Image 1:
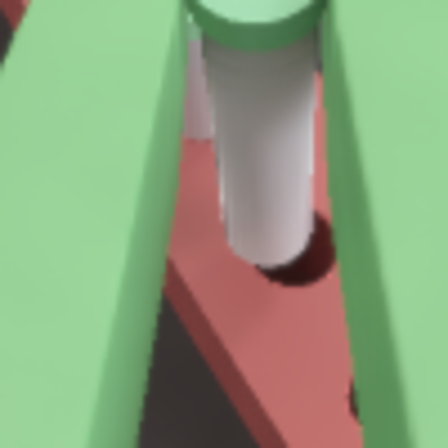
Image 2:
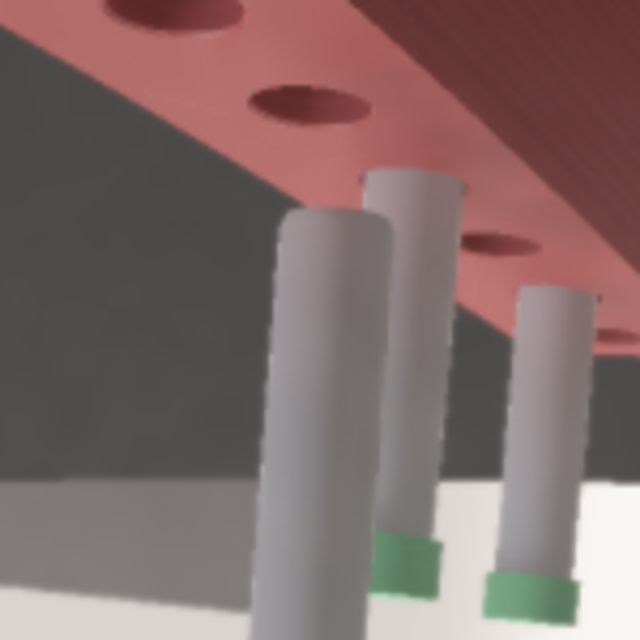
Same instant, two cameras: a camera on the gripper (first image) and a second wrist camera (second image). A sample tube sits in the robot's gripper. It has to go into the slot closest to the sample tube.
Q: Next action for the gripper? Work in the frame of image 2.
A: Shift the sample tube 3.0 mm left. Then slide it straight in.

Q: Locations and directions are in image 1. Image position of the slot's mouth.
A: (293, 246)

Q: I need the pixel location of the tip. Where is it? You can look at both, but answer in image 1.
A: (267, 228)

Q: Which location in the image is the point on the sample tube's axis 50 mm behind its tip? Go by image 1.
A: (259, 49)

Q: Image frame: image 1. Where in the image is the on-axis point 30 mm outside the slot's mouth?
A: (301, 167)

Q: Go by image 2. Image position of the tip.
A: (338, 219)

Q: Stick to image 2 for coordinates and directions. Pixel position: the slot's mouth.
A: (311, 108)

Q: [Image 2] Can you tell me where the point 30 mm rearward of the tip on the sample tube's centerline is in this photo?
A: (310, 600)

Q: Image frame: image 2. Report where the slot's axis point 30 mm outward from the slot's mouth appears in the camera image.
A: (274, 477)

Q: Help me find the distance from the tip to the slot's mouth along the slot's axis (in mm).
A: 9.2 mm

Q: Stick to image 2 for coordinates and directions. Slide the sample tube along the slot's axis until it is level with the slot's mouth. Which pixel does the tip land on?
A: (349, 110)

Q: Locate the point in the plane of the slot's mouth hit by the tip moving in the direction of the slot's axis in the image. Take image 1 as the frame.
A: (266, 250)
